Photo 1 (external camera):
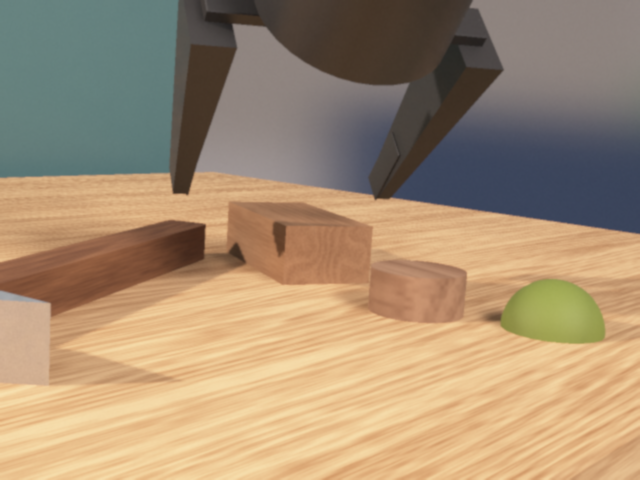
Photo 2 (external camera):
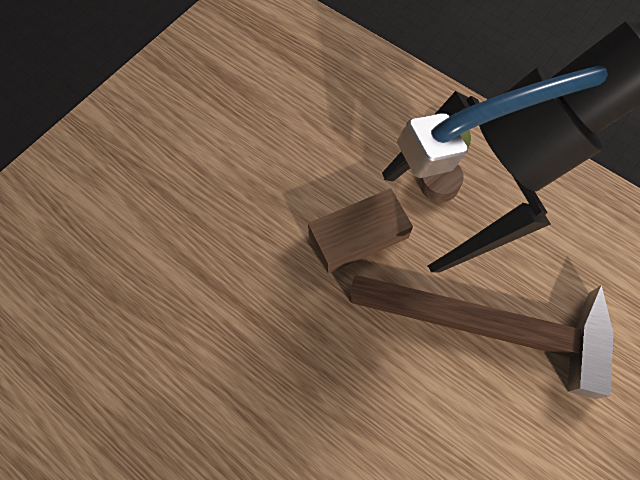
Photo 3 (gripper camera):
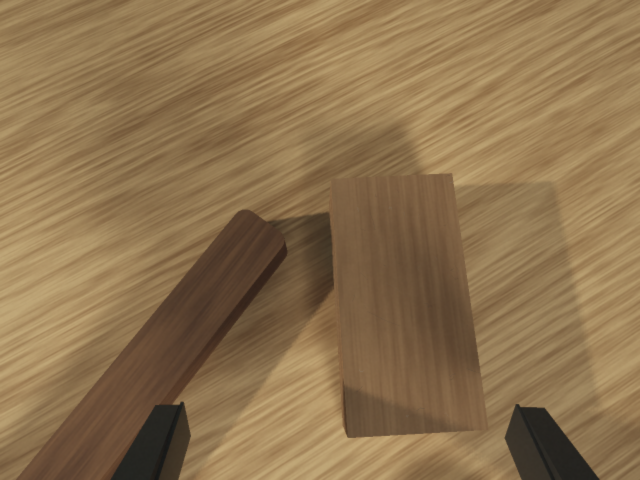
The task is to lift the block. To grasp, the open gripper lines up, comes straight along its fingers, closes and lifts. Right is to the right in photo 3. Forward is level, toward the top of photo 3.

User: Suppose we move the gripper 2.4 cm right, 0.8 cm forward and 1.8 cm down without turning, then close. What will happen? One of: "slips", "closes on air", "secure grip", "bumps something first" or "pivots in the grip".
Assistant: secure grip

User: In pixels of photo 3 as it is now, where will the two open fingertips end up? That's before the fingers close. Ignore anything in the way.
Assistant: (274, 388) and (555, 390)

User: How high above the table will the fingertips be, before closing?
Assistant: 3.2 cm

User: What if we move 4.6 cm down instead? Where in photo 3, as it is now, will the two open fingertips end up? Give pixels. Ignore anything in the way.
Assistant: (220, 404) and (462, 406)

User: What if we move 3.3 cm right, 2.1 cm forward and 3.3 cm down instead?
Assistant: (300, 349) and (551, 351)

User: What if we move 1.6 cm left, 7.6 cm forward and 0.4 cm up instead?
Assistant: (155, 182) and (442, 184)
